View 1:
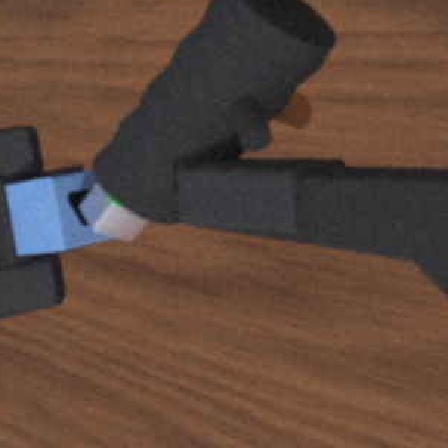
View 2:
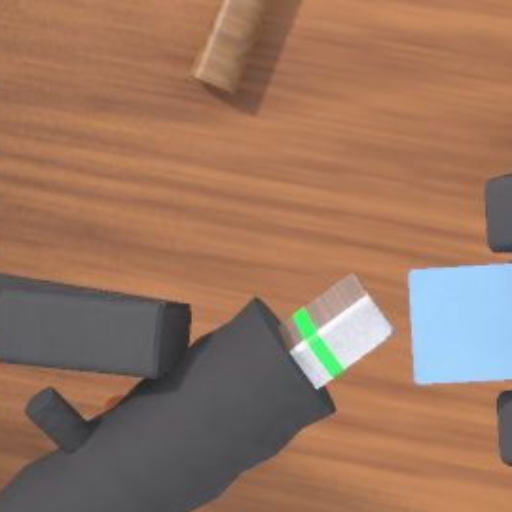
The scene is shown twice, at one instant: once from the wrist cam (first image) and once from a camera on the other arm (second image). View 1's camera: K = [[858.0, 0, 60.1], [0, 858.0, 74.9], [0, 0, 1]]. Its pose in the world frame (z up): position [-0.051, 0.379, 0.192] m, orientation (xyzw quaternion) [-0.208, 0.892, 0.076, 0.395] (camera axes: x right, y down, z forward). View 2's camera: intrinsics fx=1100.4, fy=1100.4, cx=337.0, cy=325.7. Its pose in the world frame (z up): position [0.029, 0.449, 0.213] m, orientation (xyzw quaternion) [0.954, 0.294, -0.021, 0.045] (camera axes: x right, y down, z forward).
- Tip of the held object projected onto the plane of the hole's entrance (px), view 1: x=91, y=228
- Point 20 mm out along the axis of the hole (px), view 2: x=238, y=337
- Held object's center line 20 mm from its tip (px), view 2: x=227, y=402
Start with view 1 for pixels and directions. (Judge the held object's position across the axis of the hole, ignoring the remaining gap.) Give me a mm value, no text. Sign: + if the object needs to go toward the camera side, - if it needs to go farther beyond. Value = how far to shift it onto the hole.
-2.0
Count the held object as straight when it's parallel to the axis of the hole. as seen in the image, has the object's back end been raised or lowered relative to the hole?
it's been raised.
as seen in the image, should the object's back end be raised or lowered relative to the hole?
it should be lowered.
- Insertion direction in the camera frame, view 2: [0.99, -0.06, -0.09]
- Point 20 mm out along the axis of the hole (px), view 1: x=188, y=191
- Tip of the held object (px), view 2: x=370, y=297
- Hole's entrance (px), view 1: x=96, y=205
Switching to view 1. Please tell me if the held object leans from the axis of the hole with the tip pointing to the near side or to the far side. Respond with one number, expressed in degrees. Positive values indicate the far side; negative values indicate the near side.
3
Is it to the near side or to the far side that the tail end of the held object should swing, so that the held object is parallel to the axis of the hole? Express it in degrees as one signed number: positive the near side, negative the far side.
-3
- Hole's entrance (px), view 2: x=412, y=327
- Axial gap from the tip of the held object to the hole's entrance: 4.5 mm
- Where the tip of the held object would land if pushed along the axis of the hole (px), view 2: x=410, y=295
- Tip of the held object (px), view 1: x=110, y=226
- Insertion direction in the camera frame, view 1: [-0.68, 0.21, 0.71]
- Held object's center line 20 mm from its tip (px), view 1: x=175, y=145
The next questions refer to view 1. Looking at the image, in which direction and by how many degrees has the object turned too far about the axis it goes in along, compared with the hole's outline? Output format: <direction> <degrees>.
clockwise 31
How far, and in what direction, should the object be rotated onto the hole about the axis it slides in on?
31 degrees counterclockwise
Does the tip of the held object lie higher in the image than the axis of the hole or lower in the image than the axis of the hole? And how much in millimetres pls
3.7 mm lower
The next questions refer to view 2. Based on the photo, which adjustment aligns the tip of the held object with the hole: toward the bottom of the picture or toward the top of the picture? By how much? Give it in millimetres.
3.6 mm down
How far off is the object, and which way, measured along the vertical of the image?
3.6 mm toward the top
